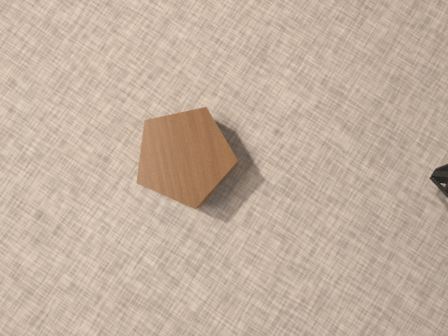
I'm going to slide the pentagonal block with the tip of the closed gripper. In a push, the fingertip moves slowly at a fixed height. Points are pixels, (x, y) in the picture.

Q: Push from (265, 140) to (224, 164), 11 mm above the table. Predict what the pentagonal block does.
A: It slides, and turns clockwise by about 20° (seen from above).
